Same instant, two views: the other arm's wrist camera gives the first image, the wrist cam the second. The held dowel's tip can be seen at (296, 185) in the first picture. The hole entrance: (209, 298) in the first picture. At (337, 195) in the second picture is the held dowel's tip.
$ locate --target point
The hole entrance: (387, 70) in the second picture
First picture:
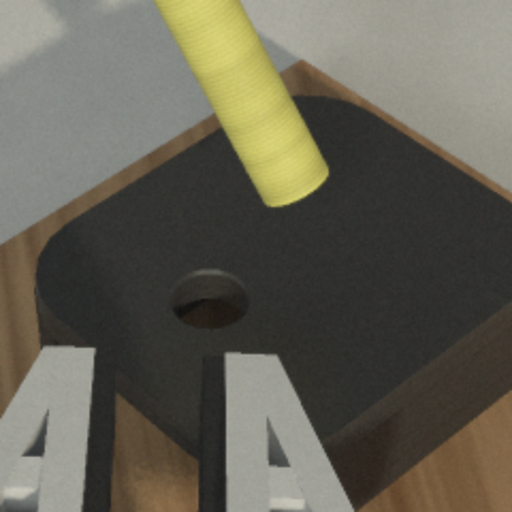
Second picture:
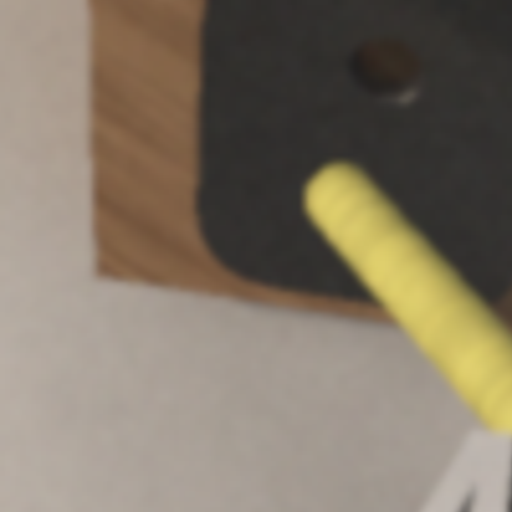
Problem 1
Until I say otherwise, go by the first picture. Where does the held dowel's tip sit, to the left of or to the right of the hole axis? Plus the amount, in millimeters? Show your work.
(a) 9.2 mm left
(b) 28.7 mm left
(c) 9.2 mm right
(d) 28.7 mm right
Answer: Tip at (296, 185), hole at (209, 298)
Gap along the axis ≈ 12.9 mm
Pushed straight in, it lands at (291, 268)
Its miss has a component of 81.8 px right
Scale that way ≈ 8.89 px/mm
Offset = 81.8 / 8.89 = 9.2 mm
Answer: c
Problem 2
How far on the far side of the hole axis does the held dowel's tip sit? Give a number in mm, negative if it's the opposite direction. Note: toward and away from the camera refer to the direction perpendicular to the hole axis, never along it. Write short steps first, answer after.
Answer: The first picture: tip at (296, 185), hole at (209, 298)
The second picture: tip at (337, 195), hole at (387, 70)
Let g be the gap along the axis, d the offset away from the first picture's camera, and s the offset to the right in the first picture
s ≈ 9.2 mm
In the first picture it looks 12.3 mm out along the axis: 0.69 g + 0.73 d - 0.03 s = 12.3
In the second picture it looks -1.5 mm across the axis (right is positive): 0.8 d - 0.6 s = -1.5
Solving: g = 12.9 mm, d = 5.0 mm
Answer: 5.0
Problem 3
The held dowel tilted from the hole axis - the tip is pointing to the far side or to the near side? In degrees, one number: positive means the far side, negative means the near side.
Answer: -19
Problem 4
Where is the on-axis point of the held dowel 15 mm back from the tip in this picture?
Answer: (233, 68)
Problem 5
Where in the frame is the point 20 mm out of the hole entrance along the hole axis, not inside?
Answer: (209, 166)
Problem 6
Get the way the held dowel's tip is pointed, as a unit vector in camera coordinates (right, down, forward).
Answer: [0.48, 0.79, 0.39]
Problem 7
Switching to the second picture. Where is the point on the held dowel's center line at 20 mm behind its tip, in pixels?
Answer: (410, 278)
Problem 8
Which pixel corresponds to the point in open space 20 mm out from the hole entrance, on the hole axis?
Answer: (360, 161)
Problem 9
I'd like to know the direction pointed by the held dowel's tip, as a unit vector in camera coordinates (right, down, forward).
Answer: [-0.50, -0.55, 0.66]
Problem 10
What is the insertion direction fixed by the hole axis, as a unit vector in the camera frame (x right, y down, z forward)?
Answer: [0.05, -0.68, 0.74]
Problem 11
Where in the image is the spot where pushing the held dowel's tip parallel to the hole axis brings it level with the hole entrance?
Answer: (355, 136)
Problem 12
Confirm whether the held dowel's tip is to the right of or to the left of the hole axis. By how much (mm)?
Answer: 1.4 mm left
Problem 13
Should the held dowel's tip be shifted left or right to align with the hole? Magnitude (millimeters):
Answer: 1.4 mm right
